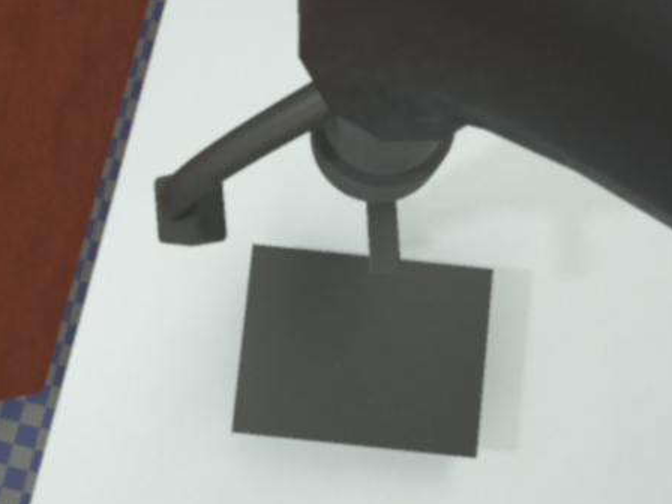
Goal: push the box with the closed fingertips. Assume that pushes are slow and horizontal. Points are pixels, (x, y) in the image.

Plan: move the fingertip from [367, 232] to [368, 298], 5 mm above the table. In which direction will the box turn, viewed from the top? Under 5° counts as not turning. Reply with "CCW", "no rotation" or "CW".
no rotation
